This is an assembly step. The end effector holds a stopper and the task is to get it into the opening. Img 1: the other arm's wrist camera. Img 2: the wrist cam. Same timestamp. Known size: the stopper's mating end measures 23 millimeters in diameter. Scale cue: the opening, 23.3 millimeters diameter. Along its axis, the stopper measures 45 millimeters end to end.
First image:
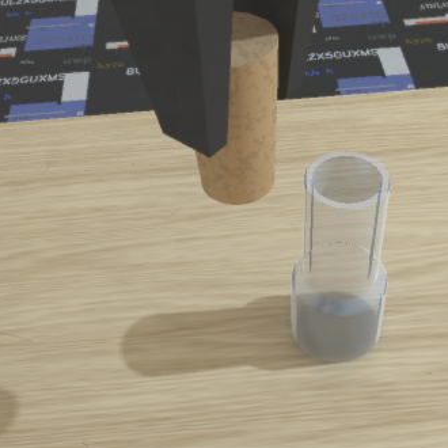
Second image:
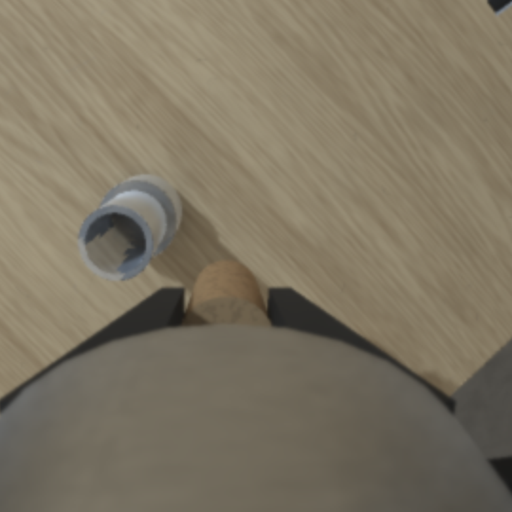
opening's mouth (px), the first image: (347, 178)
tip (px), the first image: (237, 179)
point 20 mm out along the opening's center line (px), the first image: (350, 130)
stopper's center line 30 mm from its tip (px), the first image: (231, 90)
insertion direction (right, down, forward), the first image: [0.04, 0.65, 0.76]
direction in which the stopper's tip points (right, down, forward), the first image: [0.04, 0.65, 0.76]
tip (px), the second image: (226, 291)
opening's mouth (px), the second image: (115, 243)
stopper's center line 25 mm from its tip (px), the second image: (226, 316)
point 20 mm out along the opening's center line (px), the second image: (103, 256)
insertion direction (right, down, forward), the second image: [0.00, -0.19, 0.98]
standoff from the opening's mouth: 23.6 mm
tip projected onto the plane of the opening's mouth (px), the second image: (226, 273)
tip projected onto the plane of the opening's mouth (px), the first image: (242, 235)
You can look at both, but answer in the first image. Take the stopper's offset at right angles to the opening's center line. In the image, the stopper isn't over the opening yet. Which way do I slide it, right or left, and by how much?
Right, 33.5 mm
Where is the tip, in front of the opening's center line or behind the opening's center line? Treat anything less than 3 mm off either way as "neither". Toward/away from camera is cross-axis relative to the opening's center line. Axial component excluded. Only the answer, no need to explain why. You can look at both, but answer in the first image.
in front
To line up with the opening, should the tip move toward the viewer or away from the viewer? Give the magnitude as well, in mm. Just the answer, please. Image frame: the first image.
away, 26.1 mm
